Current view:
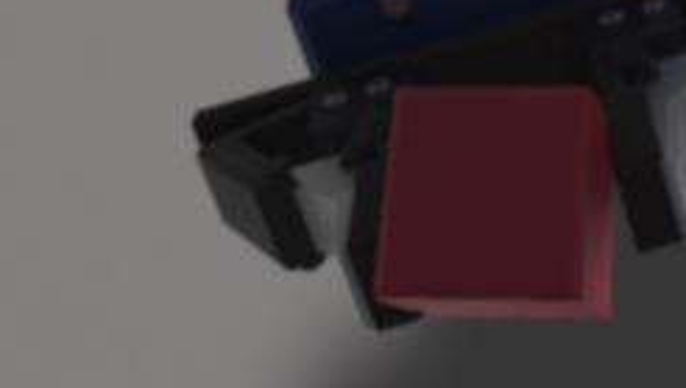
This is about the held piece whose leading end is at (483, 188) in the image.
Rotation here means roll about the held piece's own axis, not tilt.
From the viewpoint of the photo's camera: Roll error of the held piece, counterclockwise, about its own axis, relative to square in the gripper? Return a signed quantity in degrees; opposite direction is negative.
-16
